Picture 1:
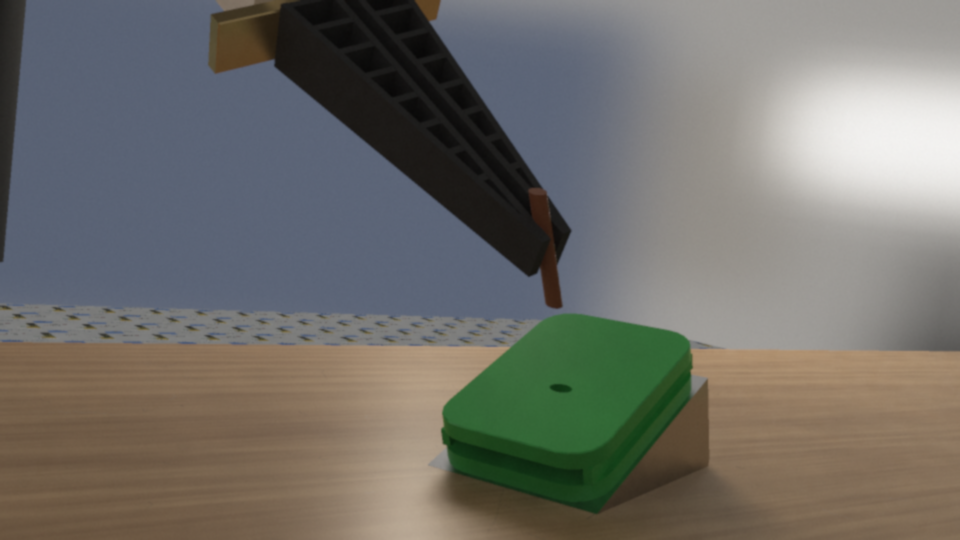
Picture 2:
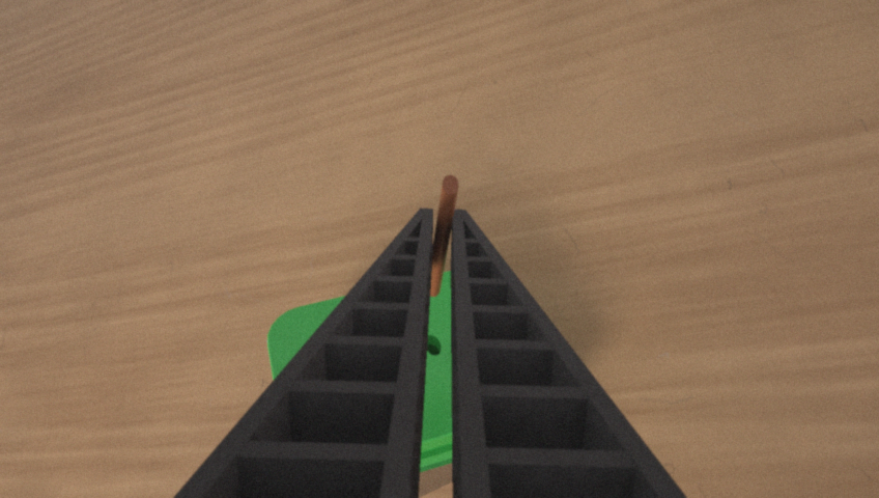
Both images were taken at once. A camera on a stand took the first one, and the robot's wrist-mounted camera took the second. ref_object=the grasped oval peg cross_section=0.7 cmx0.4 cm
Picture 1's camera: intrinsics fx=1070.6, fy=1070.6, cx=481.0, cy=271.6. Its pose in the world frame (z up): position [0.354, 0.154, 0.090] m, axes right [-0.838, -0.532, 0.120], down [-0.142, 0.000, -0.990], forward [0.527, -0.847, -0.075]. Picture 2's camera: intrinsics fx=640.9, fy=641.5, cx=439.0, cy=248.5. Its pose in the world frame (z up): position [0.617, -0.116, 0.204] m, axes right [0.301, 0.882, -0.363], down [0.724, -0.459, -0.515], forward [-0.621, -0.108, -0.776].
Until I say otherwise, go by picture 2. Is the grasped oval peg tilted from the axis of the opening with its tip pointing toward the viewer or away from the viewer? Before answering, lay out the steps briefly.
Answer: If it were straight, the grasped oval peg would be seen about 37° from end-on
It's seen about 39° from end-on
Its back end leans 39 - 37 = 2° away from the viewer, so its tip points toward the viewer
Answer: toward
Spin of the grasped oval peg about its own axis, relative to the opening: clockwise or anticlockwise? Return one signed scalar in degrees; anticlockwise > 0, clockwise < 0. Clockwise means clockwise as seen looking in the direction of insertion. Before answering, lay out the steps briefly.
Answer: Across its tip, its midline runs from (426, 286) to (440, 287)
Matched to the opening, that would run from (427, 288) to (440, 285)
So it's rolled about 19° clockwise
Answer: -19
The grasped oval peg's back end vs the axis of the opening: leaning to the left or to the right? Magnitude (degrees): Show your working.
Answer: Tip at (433, 287)
30 mm back along its center line: (446, 211)
If it were straight, that would be at (434, 213)
The difference has a component of 11.5 px to the right
At about 4.0 px/mm, that's 11.5 / 4.0 = 2.9 mm
Its back end leans asin(2.9 / 30) = 6° that way, so its tip points to the left
Answer: right, 6 degrees
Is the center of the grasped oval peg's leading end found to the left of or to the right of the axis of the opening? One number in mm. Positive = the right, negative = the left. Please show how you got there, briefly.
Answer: Tip at (433, 287), opening at (432, 345)
Gap along the axis ≈ 30.4 mm
Pushed straight in, it lands at (433, 344)
Its miss has a component of 0.3 px to the right
Scale that way ≈ 3.12 px/mm
Offset = 0.3 / 3.12 = 0.1 mm
Answer: 0.1
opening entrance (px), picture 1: (560, 388)
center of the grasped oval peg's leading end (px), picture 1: (553, 304)
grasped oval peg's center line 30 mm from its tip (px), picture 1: (541, 219)
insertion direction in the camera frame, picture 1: [0.10, 0.91, 0.40]
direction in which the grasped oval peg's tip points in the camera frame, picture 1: [0.16, 0.87, 0.47]
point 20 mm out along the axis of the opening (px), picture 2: (433, 308)
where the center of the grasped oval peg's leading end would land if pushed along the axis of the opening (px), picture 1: (560, 388)
